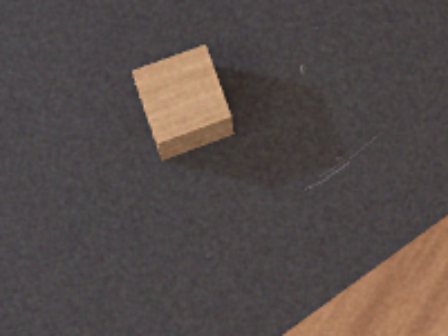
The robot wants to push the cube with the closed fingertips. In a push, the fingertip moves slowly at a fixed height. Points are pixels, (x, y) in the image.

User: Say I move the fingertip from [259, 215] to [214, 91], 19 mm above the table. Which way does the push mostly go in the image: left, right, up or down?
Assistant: up

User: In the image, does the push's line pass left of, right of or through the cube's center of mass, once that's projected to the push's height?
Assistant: Right of it

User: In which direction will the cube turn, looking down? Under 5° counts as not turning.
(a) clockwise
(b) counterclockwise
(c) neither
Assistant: b
